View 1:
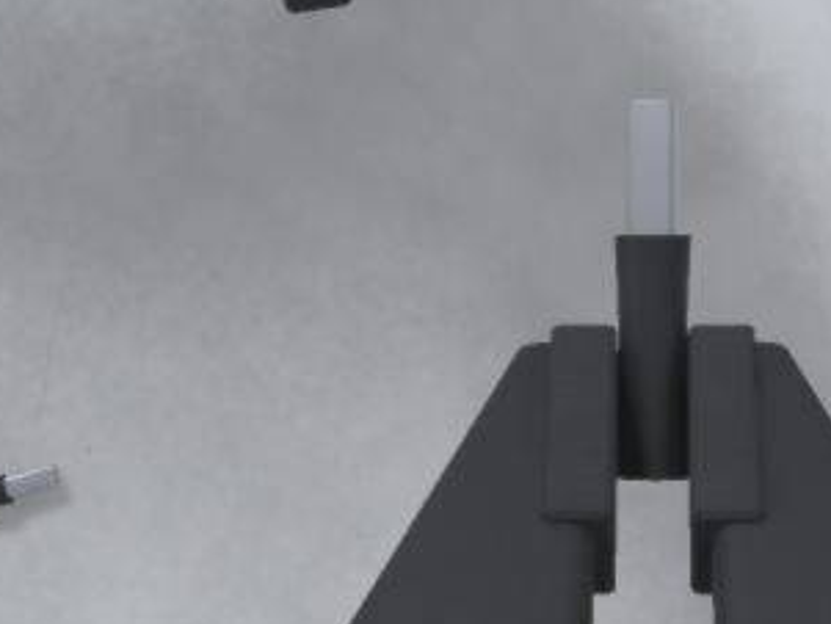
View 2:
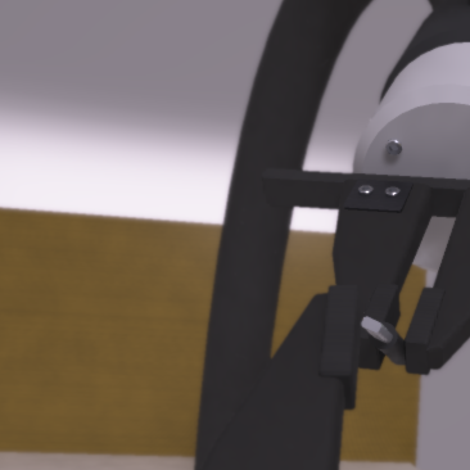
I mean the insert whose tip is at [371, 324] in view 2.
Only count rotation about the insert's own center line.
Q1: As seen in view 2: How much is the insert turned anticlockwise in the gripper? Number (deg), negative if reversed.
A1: -20

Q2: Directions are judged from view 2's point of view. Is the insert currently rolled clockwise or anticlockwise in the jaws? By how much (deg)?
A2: Clockwise, 20°
